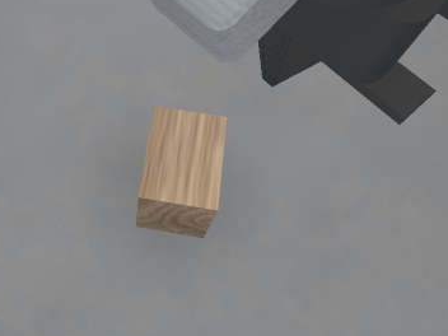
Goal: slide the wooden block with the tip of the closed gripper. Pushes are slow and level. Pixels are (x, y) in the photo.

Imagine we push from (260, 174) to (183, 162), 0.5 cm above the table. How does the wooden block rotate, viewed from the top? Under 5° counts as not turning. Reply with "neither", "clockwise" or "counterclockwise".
counterclockwise
